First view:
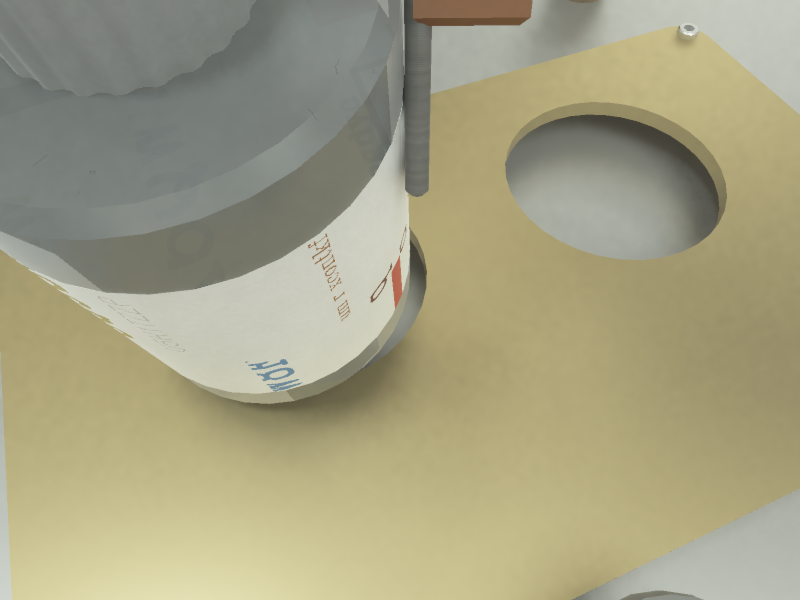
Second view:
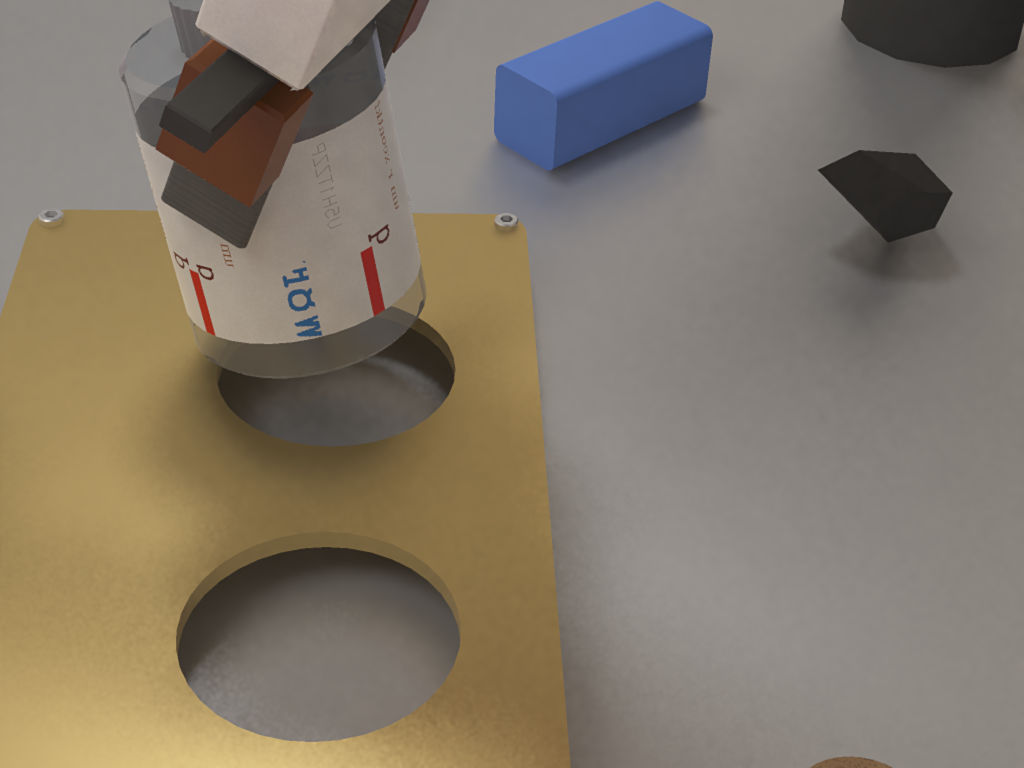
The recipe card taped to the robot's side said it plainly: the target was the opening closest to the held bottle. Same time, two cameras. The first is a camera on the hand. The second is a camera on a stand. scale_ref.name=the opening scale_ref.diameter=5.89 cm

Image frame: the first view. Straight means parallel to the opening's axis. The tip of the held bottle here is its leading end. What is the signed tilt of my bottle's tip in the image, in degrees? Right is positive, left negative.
4.3°
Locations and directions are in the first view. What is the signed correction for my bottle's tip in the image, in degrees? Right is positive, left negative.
-4.3°
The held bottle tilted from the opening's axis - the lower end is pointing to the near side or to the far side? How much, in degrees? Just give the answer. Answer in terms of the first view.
Far side, 10.1°
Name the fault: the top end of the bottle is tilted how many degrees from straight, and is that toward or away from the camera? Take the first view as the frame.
10.1 degrees toward the camera
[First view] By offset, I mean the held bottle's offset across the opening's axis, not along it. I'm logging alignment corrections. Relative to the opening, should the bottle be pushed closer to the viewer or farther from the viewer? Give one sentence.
It should be pushed farther from the viewer.
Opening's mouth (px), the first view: [306, 275]
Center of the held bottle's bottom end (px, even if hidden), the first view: [279, 275]
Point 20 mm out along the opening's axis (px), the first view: [292, 221]
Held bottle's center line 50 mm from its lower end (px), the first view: [202, 131]
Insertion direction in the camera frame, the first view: [0.01, 0.54, 0.84]
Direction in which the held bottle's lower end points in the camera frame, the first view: [0.03, 0.37, 0.93]
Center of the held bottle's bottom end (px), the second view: [311, 316]
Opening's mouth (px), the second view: [336, 368]
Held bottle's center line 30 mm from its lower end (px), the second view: [286, 209]
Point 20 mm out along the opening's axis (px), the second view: [334, 303]
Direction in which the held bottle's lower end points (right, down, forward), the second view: [0.13, 0.82, 0.56]
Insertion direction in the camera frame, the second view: [-0.04, 0.78, 0.63]
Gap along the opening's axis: 11 mm
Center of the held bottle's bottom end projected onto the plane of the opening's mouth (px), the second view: [313, 352]
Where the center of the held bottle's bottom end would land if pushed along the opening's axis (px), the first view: [288, 303]
